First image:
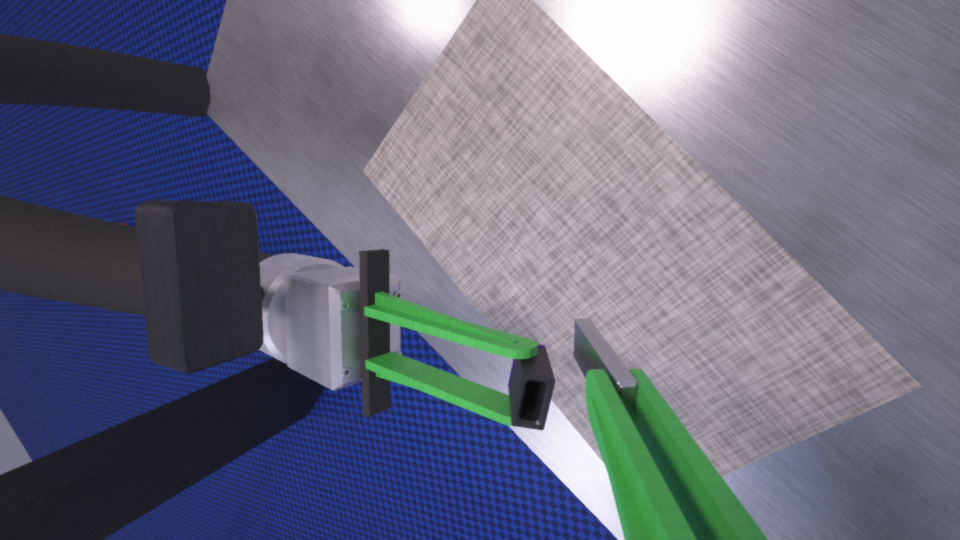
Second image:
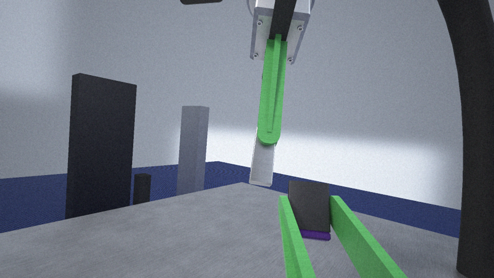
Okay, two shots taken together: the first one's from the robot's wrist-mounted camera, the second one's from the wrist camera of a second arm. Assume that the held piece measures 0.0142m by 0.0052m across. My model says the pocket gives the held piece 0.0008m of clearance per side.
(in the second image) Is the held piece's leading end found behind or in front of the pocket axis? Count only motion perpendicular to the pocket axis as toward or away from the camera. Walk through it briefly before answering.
The second image: tip at (260, 184), pocket at (307, 184)
The first image: tip at (581, 337), pocket at (533, 402)
Let g be the gap along the axis, d the offset away from the second image's camera, and s the offset to the right in the second image
s ≈ -27.3 mm
In the second image it looks -1.7 mm out along the axis: 0.97 g - 0.25 d - 0.03 s = -1.7
In the first image it looks 19.6 mm across the axis (right is positive): 0.94 d - 0.33 s = 19.6
Solving: g = 0.3 mm, d = 11.3 mm
=> behind
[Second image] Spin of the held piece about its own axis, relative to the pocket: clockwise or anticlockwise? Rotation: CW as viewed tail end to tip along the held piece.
anticlockwise
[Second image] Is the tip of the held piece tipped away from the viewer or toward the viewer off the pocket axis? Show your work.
Tip at (260, 184)
20 mm back along its center line: (263, 155)
If it were straight, that would be at (263, 154)
The difference has a component of 0.8 px away from the viewer
At about 0.57 px/mm, that's 0.8 / 0.57 = 1.4 mm
Its tail end leans asin(1.4 / 20) = 4° that way, so its tip points toward the viewer
=> toward
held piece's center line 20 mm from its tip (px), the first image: (600, 366)
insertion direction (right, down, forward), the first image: [0.02, -0.27, 0.96]
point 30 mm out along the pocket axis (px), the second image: (307, 136)
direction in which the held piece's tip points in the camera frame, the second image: [-0.13, 0.87, -0.48]
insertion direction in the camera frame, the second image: [-0.12, 0.90, -0.42]
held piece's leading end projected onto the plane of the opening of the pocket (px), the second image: (260, 185)
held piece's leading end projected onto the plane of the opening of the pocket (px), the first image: (580, 336)
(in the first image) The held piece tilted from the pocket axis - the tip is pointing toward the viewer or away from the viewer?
toward
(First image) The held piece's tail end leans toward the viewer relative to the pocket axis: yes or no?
no
